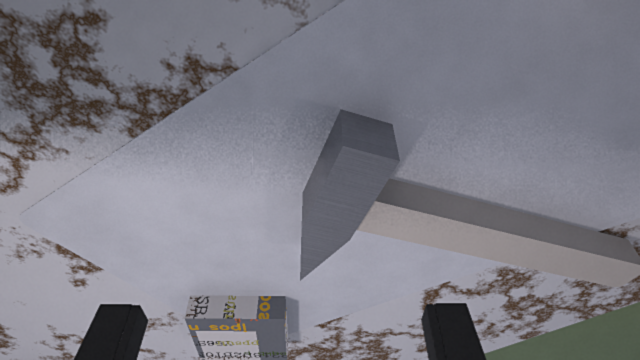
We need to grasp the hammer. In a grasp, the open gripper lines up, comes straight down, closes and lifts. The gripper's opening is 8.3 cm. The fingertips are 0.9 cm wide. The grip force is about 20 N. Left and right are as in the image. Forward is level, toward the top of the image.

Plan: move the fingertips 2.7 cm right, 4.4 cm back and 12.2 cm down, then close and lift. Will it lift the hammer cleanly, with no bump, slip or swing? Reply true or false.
false

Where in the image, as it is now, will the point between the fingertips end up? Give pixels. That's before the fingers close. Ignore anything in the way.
[347, 155]

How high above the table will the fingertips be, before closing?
0.9 cm

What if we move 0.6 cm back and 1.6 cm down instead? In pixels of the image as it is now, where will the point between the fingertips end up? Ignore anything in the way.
[288, 276]

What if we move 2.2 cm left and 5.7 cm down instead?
[235, 179]

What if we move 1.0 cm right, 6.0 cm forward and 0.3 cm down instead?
[316, 153]

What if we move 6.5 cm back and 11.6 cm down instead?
[301, 188]
